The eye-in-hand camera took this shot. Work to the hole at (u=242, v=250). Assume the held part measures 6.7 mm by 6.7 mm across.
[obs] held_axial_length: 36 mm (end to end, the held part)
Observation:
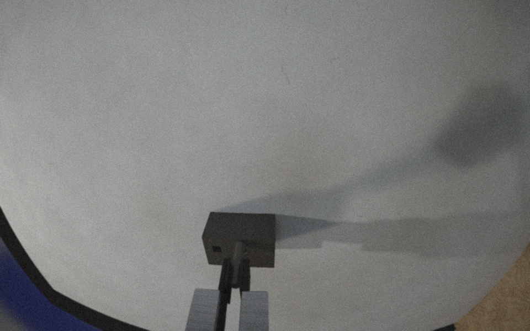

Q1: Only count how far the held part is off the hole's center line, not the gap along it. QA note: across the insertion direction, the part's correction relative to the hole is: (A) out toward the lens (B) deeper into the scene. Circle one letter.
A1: B

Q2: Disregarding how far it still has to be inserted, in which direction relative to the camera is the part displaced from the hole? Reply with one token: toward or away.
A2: toward

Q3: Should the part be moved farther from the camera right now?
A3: Yes

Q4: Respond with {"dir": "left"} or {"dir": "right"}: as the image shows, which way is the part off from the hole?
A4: {"dir": "left"}
